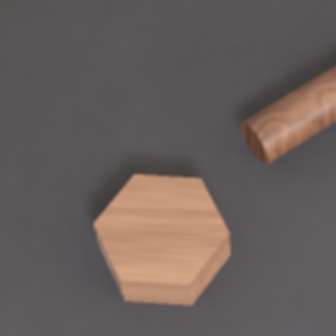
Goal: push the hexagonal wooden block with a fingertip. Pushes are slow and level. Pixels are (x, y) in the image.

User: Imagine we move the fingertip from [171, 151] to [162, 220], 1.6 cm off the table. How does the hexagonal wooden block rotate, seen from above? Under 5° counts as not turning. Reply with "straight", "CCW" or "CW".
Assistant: straight
